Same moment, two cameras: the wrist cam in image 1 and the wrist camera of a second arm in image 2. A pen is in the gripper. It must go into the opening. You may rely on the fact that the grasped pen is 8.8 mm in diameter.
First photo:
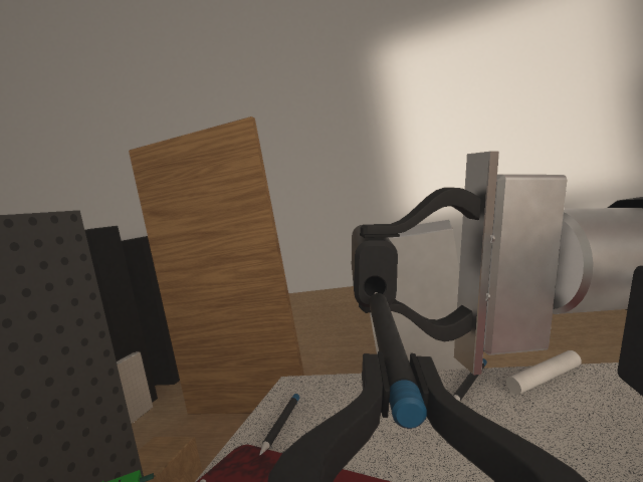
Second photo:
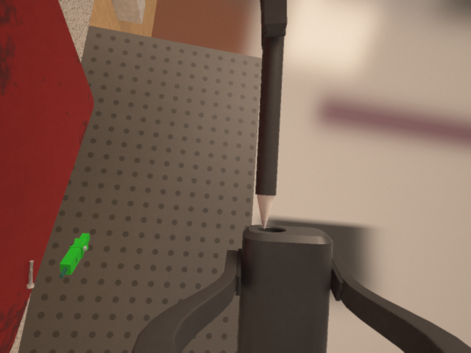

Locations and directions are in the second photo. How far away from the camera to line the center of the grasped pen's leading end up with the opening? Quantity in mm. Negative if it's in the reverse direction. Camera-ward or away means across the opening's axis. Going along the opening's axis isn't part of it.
1
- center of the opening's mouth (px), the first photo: [374, 287]
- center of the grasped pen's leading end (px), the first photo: [375, 293]
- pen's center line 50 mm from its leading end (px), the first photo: [385, 330]
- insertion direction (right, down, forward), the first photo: [0.05, -0.17, 0.98]
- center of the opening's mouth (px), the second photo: [271, 229]
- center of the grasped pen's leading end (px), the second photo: [263, 228]
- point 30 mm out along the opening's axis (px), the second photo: [274, 158]
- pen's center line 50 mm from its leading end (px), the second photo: [269, 109]
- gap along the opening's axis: 0 mm
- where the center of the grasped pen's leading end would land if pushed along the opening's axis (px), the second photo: [263, 228]
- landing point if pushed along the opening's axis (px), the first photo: [375, 293]
